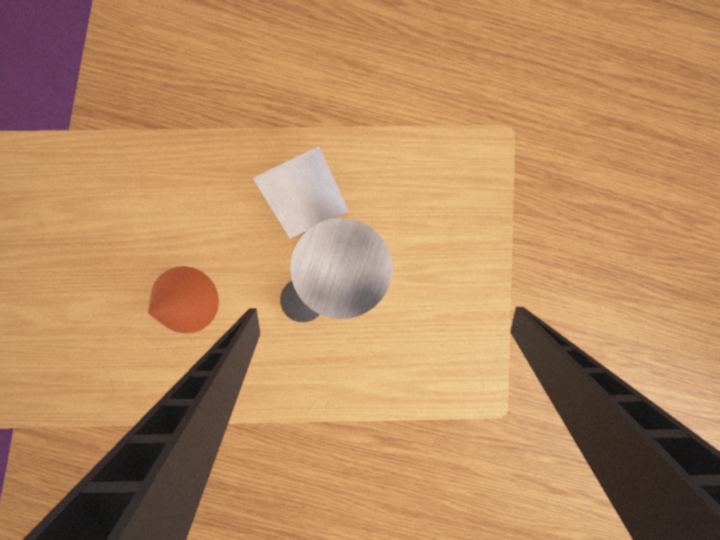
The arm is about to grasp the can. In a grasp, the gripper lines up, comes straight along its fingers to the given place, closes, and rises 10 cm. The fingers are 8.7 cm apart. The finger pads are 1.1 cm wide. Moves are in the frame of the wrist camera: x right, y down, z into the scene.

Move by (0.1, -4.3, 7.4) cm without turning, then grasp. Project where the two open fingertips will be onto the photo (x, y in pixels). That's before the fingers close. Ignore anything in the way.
(299, 224) and (454, 223)

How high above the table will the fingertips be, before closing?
11.9 cm

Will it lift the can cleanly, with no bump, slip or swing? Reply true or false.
false

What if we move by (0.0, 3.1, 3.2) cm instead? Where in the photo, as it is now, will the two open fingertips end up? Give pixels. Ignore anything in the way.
(280, 381) and (479, 379)

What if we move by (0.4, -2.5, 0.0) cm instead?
(269, 248) and (523, 247)

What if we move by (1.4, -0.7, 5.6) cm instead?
(319, 290) and (491, 289)

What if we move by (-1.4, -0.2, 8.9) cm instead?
(279, 296) and (424, 295)

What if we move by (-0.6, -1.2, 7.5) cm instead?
(287, 280) and (442, 279)

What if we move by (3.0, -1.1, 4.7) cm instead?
(350, 283) and (531, 282)

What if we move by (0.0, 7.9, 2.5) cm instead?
(276, 503) and (486, 500)
